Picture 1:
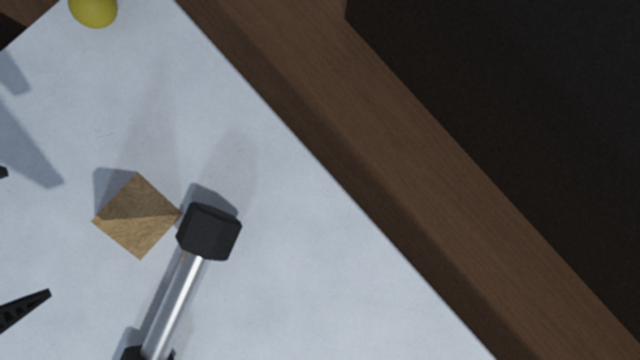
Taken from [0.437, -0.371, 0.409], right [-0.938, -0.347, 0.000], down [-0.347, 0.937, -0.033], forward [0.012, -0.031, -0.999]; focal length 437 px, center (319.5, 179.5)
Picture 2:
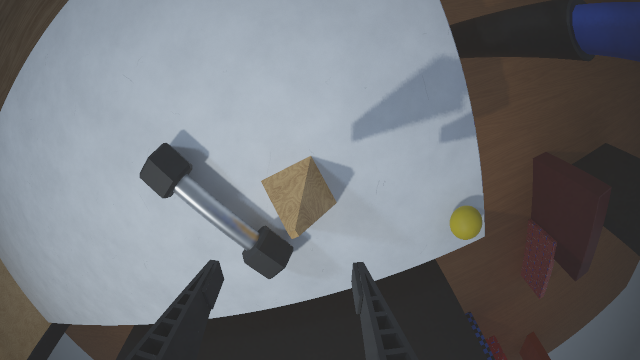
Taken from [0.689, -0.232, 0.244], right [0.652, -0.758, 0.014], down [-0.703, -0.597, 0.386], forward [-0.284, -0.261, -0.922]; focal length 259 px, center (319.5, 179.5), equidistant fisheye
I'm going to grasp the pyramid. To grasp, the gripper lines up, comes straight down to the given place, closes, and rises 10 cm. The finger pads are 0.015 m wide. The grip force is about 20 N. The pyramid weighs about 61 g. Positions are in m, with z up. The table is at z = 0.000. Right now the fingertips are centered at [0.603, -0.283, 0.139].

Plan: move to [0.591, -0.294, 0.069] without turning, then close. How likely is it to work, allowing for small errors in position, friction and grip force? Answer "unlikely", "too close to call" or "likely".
too close to call
